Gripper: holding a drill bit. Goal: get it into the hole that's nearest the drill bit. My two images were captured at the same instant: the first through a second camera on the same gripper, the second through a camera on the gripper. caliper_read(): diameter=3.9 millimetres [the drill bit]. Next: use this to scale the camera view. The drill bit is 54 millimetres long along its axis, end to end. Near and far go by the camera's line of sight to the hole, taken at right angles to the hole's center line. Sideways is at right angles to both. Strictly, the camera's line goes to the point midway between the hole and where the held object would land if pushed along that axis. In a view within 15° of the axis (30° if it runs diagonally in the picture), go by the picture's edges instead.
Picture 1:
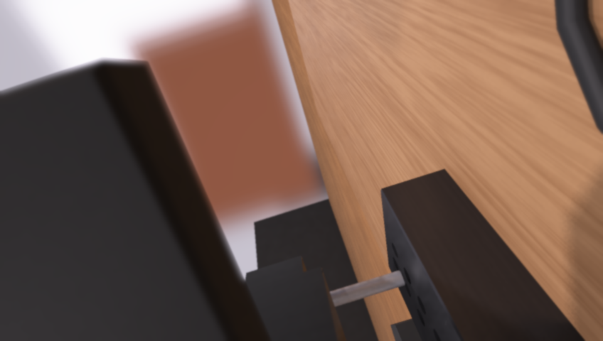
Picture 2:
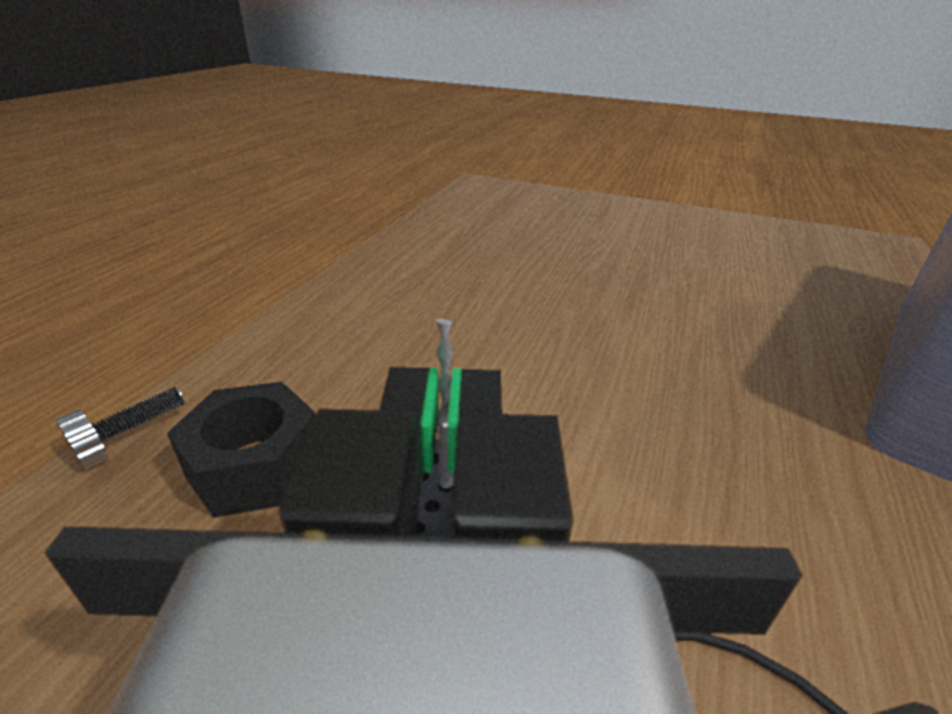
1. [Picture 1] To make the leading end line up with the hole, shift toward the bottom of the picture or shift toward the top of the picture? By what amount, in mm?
up, 0.1 mm
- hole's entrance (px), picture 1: (407, 275)
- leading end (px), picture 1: (403, 277)
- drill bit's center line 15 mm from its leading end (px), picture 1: (348, 294)
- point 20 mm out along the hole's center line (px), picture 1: (335, 297)
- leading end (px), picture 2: (446, 483)
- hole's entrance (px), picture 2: (446, 485)
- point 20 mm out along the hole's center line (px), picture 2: (445, 434)
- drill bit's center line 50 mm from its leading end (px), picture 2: (444, 336)
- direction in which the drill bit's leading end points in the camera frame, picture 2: [-0.02, 0.82, 0.58]
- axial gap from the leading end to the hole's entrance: 1.2 mm
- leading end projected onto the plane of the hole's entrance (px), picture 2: (446, 486)
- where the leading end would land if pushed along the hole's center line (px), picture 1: (407, 275)
